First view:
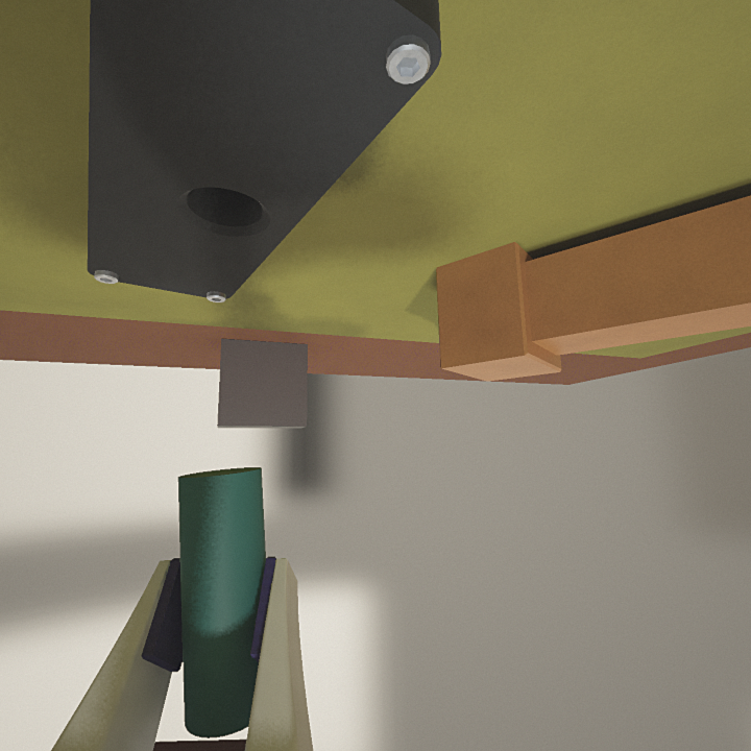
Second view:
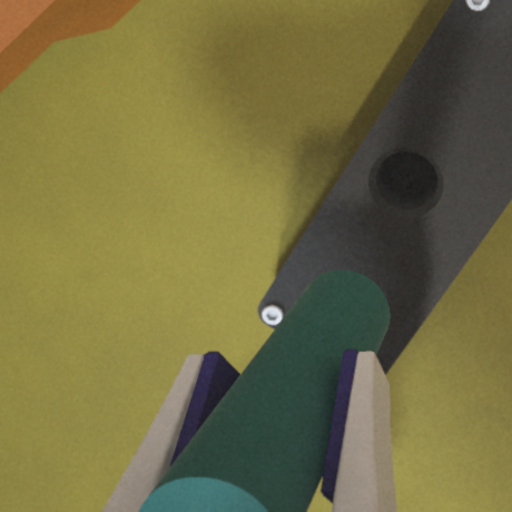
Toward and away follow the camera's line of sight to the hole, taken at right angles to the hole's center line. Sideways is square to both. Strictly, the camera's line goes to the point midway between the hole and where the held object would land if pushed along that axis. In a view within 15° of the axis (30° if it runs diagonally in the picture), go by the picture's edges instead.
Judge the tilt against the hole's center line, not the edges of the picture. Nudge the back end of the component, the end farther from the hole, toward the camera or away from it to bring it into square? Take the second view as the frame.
Away from it

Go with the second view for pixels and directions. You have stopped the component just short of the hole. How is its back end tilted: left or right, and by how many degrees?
Left, 5°

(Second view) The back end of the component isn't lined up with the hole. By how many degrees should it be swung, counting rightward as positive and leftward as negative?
+5°

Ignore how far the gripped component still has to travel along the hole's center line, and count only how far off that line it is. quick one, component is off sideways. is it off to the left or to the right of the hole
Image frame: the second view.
to the left
